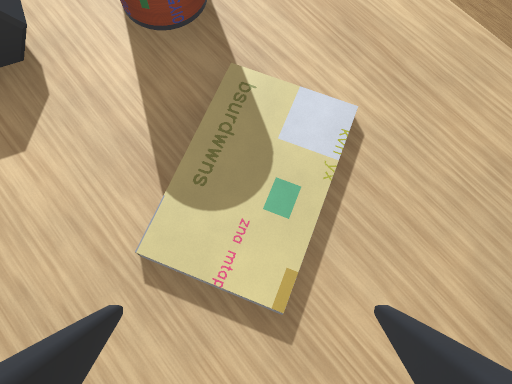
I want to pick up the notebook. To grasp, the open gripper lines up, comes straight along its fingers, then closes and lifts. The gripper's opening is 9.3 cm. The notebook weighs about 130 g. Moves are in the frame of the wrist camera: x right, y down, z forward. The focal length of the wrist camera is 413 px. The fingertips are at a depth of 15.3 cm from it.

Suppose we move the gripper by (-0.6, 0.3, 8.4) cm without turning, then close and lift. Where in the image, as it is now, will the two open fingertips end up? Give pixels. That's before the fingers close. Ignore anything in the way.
(160, 273) and (322, 274)

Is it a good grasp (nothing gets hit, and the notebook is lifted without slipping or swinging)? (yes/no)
no
